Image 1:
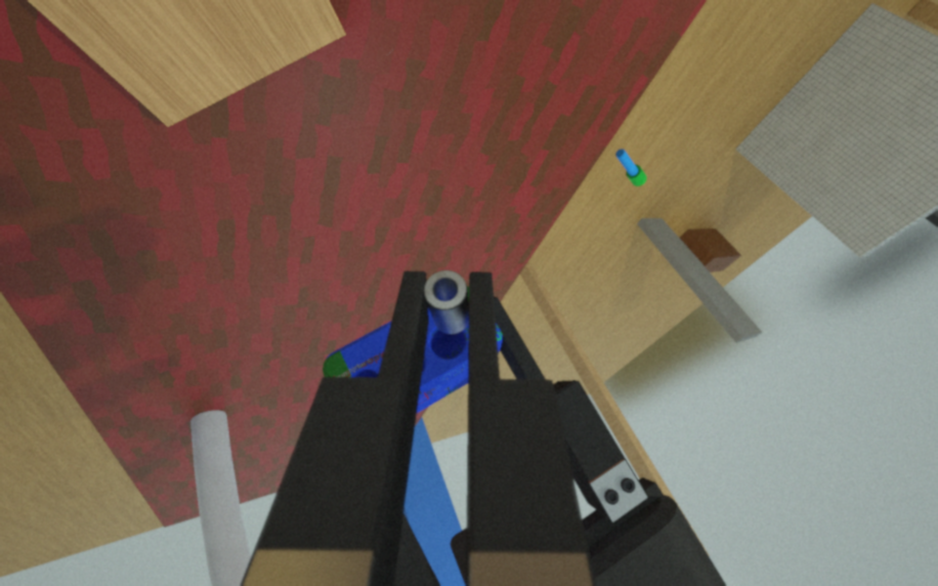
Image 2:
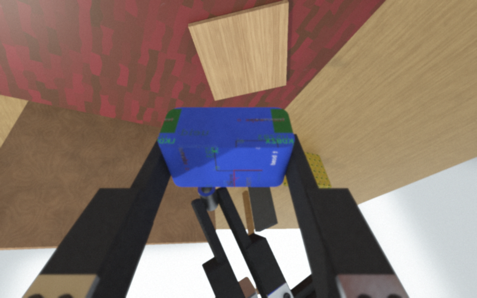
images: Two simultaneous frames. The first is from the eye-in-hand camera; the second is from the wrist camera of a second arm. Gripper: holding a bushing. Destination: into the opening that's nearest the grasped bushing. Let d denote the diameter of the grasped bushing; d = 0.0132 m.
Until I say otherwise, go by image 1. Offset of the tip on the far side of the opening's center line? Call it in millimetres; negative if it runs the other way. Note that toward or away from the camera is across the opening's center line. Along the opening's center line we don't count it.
2.4

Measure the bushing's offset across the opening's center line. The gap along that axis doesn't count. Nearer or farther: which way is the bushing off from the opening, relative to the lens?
Farther

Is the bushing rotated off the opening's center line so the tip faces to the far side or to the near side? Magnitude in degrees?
0°

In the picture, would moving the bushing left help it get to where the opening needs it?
Yes

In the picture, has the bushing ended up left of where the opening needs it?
No

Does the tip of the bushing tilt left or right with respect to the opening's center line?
Right
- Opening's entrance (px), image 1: (447, 340)
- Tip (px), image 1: (451, 315)
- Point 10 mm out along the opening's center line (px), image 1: (446, 333)
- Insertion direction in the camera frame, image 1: [0.00, 0.38, 0.93]
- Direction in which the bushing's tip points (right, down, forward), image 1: [0.04, 0.38, 0.92]
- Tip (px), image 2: (206, 188)
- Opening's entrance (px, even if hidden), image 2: (208, 172)
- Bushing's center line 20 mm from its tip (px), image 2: (209, 201)
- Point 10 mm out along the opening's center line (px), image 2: (209, 180)
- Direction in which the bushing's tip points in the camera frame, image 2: [-0.03, -0.66, -0.75]
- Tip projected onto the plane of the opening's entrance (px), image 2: (202, 170)
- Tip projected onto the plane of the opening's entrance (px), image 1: (453, 333)
